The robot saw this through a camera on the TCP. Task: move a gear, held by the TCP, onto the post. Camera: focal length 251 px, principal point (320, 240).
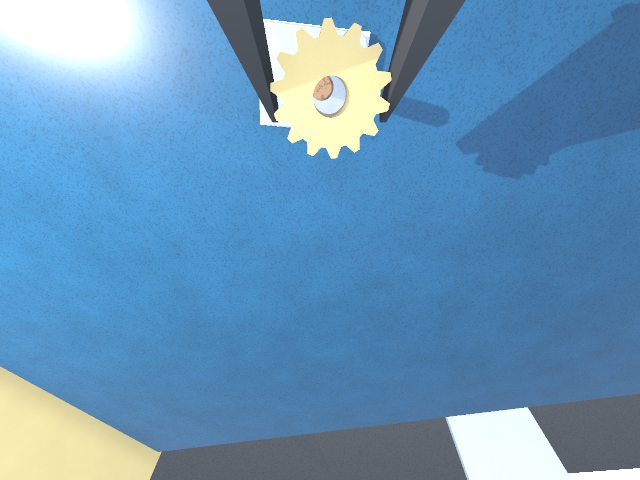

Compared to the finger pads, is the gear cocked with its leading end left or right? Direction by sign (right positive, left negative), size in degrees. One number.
-3
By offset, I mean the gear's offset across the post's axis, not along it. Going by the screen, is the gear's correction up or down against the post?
The correction is up on the screen.
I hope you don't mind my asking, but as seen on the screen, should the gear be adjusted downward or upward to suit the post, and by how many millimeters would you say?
Upward, 1.8 mm
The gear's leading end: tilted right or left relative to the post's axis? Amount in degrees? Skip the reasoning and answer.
left, 3°
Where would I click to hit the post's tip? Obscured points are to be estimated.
(321, 87)
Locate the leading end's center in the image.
(329, 95)
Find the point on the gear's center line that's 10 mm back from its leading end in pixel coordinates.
(330, 97)
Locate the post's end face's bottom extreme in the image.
(321, 98)
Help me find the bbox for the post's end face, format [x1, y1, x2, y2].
[311, 75, 331, 98]
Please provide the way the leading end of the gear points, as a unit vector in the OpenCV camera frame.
[-0.05, -0.55, 0.83]
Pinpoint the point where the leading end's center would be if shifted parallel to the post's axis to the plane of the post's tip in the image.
(328, 91)
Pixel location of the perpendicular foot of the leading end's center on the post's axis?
(320, 90)
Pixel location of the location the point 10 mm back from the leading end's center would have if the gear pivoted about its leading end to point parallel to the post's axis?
(329, 97)
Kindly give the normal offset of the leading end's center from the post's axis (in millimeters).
4.0 mm
